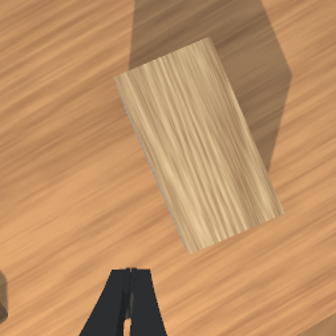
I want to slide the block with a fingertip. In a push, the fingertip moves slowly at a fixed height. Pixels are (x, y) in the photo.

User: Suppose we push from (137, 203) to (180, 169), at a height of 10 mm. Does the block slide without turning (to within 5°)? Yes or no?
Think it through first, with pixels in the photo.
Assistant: In the photo, it goes mostly right.
The center of mass is at (195, 154). Projected to the push's height, it's at (192, 160).
The push's line passes through the center of mass.
Pushing right, through the center of mass, slides it with almost no turn.
Answer: Yes
